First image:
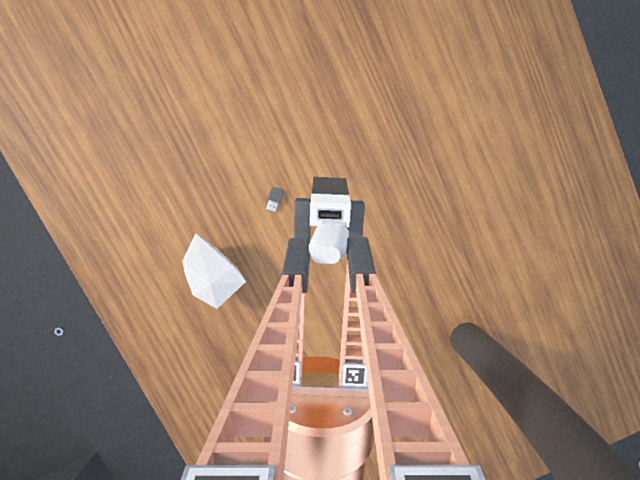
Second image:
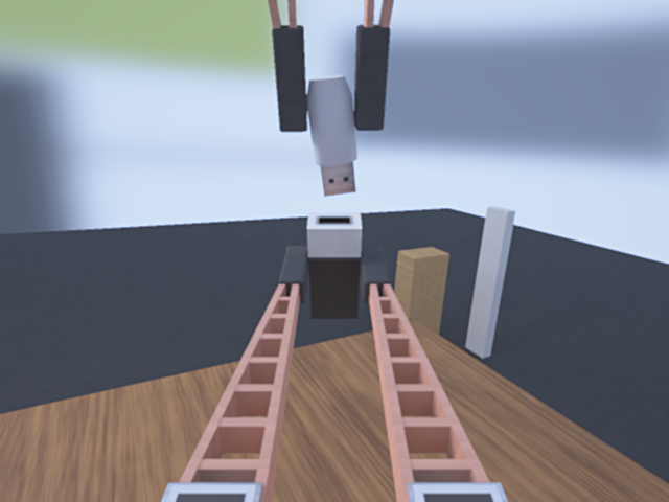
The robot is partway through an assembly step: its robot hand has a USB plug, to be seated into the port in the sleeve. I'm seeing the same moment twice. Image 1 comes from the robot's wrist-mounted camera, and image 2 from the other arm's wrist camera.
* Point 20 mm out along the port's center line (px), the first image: (330, 230)
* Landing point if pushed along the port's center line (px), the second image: (339, 221)
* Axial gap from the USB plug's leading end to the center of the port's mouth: 12.4 mm
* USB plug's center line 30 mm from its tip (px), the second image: (330, 108)
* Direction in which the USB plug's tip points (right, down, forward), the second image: [0.12, 0.87, 0.48]
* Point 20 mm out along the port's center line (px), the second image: (334, 172)
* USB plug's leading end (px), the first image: (334, 225)
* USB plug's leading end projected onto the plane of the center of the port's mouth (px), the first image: (333, 216)
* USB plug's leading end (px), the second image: (340, 192)
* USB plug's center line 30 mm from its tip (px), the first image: (328, 246)
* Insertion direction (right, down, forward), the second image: [0.00, 0.82, 0.57]
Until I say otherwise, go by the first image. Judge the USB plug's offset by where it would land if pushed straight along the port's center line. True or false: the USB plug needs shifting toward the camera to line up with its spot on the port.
True
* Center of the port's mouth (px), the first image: (330, 214)
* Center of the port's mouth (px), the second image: (334, 220)
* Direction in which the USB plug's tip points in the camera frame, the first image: [0.12, -0.33, 0.93]
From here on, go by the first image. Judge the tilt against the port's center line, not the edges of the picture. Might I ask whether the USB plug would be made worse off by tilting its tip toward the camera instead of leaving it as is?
No
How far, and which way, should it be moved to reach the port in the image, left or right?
2.0 mm left
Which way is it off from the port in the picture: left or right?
Right
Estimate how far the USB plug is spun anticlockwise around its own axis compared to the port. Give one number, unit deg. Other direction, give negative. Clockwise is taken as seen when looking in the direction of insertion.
4
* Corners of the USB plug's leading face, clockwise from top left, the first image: (322, 220), (346, 221), (346, 230), (322, 229)
